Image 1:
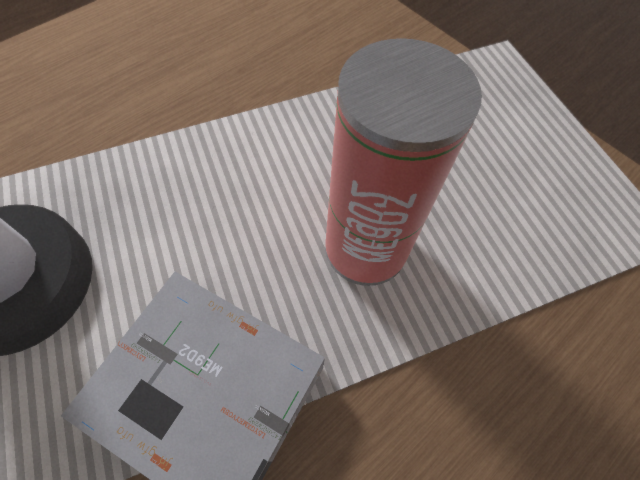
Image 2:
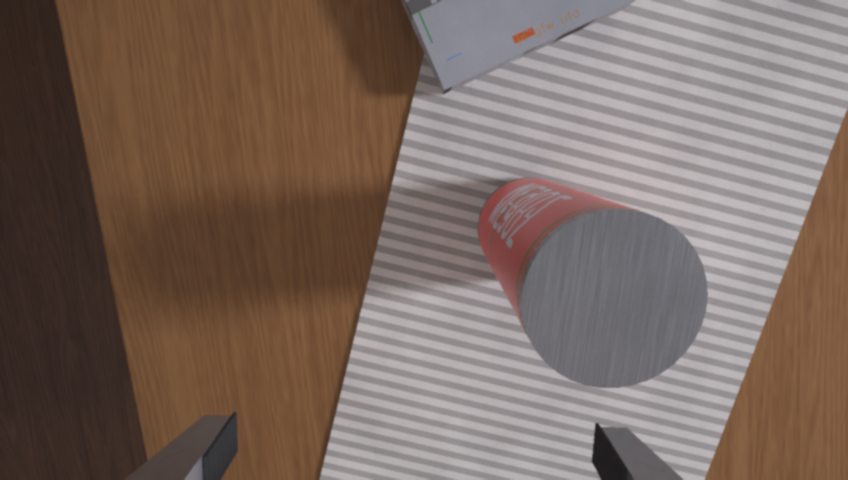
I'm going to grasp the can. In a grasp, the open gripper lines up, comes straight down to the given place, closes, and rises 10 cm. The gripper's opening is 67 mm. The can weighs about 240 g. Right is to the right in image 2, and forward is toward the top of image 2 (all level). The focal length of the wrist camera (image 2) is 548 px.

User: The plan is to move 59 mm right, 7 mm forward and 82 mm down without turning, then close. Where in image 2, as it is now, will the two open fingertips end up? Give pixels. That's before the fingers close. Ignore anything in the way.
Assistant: (496, 284) and (697, 290)

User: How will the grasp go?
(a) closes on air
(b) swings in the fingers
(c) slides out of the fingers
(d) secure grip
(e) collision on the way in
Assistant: d
